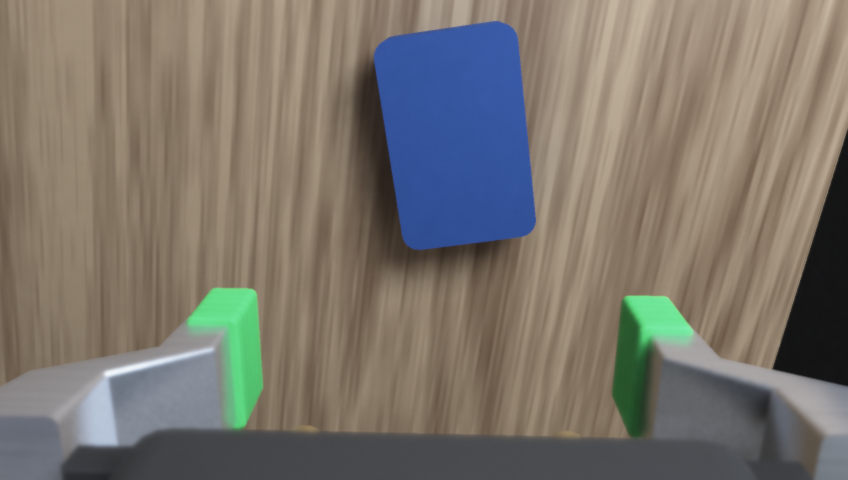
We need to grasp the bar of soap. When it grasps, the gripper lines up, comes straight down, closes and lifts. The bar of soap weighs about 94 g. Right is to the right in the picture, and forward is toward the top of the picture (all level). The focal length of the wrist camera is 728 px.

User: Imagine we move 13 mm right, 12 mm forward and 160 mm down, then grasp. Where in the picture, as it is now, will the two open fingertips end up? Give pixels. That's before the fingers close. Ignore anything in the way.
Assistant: [381, 142] and [562, 145]

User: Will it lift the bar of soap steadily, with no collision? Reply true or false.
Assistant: true
